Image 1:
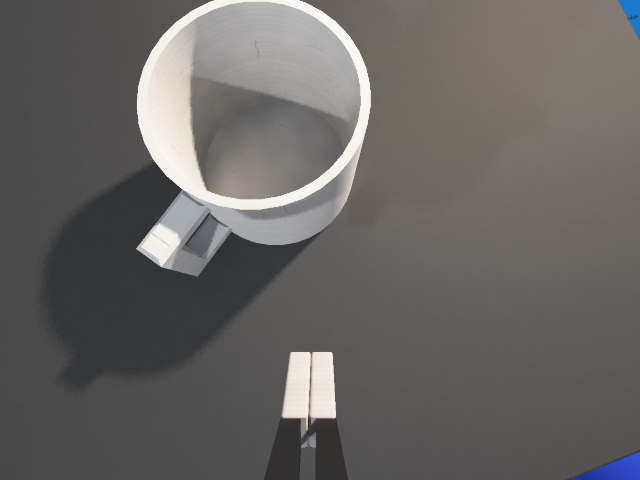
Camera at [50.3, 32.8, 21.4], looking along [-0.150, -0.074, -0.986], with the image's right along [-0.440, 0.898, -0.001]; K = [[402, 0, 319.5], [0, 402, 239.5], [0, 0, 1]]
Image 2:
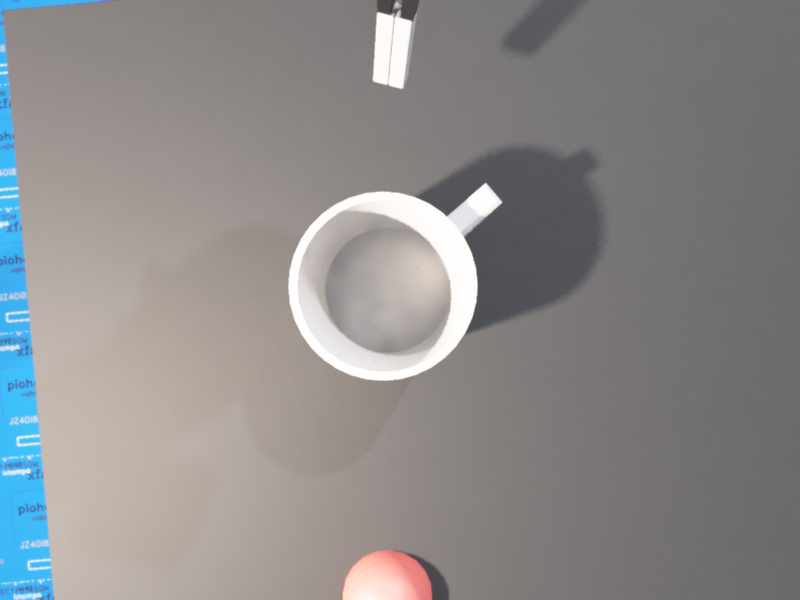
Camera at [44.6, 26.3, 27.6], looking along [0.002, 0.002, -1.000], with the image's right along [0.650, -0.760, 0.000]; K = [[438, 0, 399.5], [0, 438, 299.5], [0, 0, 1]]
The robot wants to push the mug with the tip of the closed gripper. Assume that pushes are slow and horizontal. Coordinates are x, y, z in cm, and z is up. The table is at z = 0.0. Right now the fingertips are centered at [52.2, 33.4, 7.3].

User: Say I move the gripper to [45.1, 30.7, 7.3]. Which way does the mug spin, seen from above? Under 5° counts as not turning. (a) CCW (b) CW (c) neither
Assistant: a
